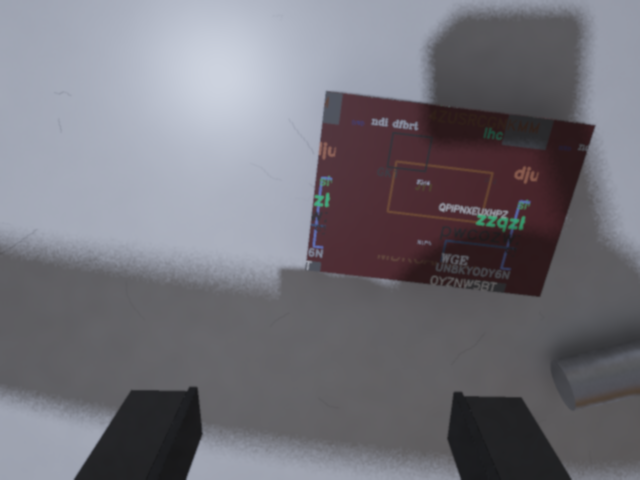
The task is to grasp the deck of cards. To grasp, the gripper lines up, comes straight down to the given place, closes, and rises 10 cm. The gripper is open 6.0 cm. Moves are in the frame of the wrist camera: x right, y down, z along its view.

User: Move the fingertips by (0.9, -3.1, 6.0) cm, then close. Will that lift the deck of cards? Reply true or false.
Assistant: false

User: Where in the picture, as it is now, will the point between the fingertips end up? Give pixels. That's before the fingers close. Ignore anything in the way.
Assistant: (345, 267)
